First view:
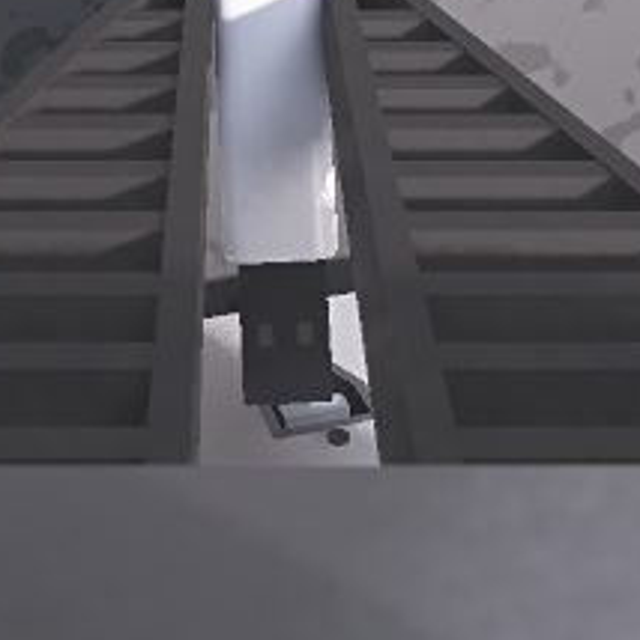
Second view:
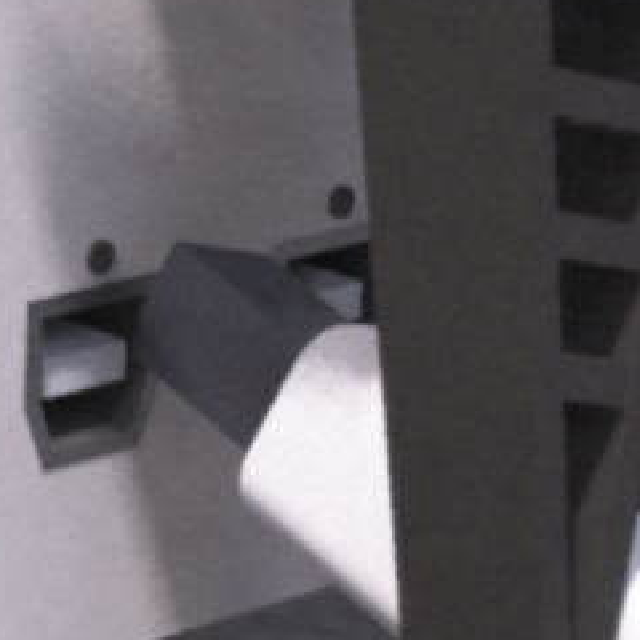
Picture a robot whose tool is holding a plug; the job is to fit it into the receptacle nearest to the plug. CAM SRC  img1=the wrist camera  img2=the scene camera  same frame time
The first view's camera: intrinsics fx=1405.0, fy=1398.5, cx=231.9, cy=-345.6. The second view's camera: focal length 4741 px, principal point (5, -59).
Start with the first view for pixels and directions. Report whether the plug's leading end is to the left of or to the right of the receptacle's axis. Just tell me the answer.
Left
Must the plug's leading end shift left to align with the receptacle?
No
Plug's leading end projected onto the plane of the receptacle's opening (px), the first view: (289, 432)
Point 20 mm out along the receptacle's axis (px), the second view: (356, 463)
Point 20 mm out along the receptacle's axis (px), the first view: (308, 191)
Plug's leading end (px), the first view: (288, 394)
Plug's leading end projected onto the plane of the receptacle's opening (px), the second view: (145, 286)
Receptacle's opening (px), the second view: (94, 372)
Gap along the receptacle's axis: 3.6 mm
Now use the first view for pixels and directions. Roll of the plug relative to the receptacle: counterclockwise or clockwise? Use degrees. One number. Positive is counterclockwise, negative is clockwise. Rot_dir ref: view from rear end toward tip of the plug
-16
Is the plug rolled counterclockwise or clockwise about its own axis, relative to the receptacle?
Clockwise
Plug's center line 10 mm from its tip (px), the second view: (304, 396)
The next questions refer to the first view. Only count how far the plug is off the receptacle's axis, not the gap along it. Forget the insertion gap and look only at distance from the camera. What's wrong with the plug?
Too close to the camera.
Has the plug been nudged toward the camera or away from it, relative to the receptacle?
Toward it
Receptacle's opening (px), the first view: (313, 397)
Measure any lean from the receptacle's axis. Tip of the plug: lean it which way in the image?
Left
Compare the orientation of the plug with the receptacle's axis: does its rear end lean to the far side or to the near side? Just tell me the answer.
Far side
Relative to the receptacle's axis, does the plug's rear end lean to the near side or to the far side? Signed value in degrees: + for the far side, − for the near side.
18
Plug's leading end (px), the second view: (190, 301)
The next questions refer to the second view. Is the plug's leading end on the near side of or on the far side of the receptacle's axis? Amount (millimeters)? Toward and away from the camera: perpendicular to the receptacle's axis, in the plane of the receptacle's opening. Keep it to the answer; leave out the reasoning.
1.9 mm to the far side
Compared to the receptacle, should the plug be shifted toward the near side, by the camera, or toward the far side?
Toward the near side, 1.9 mm.
